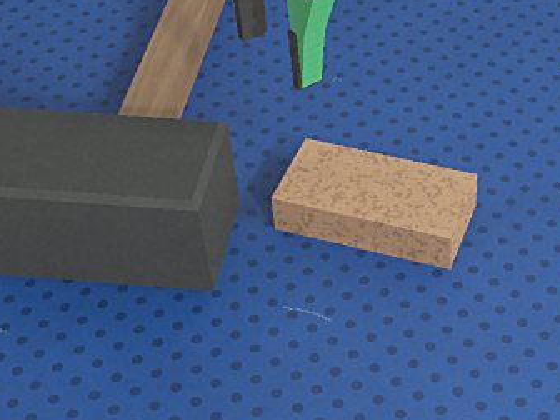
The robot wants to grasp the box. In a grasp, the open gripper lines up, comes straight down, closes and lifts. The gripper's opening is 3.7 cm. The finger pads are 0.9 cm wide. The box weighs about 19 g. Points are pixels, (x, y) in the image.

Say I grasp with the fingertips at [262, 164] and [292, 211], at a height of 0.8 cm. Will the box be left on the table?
Yes.
